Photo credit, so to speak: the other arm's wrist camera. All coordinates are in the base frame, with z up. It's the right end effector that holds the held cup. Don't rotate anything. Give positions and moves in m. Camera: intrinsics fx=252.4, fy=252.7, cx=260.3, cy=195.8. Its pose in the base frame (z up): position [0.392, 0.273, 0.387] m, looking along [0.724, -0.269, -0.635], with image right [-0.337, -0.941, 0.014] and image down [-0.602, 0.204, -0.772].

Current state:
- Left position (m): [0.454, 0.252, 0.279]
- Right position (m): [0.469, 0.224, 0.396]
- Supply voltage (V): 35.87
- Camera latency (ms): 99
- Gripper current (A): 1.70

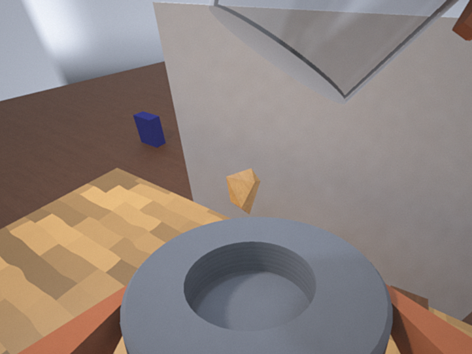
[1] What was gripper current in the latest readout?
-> 1.70 A

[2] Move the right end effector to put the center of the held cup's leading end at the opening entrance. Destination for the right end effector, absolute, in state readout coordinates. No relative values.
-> [0.447, 0.241, 0.322]
